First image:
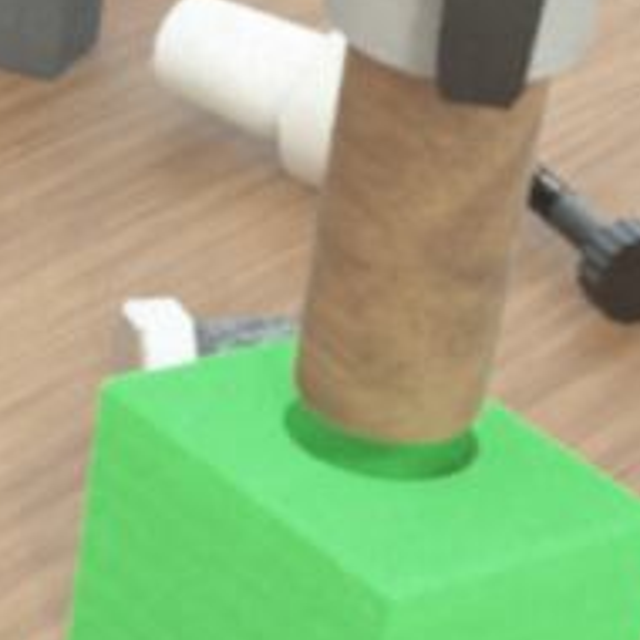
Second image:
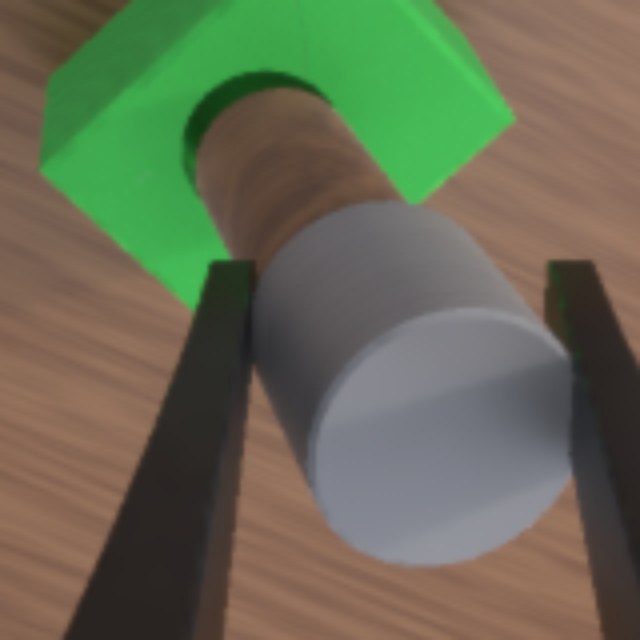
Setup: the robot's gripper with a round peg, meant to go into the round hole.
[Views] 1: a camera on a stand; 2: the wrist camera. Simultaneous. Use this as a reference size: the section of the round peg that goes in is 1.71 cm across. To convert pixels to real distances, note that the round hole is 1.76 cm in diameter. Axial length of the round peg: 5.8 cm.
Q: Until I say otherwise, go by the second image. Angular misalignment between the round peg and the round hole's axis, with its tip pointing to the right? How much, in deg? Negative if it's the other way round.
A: -8
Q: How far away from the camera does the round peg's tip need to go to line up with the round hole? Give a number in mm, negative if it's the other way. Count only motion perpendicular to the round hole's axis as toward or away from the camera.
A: -0.2
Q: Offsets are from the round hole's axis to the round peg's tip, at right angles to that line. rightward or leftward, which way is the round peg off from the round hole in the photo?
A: rightward
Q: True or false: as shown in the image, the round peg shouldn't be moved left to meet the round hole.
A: False
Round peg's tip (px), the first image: [388, 384]
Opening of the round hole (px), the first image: [380, 432]
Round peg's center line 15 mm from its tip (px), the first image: [415, 241]
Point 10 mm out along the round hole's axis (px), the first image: [398, 331]
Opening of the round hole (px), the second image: [263, 149]
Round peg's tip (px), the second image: [276, 167]
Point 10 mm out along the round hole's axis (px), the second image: [271, 184]
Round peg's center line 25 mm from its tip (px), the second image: [337, 263]
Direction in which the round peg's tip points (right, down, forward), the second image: [-0.27, -0.40, 0.88]
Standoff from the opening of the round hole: 5.2 mm
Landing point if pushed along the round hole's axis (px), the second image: [272, 149]
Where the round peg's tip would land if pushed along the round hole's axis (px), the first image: [379, 437]
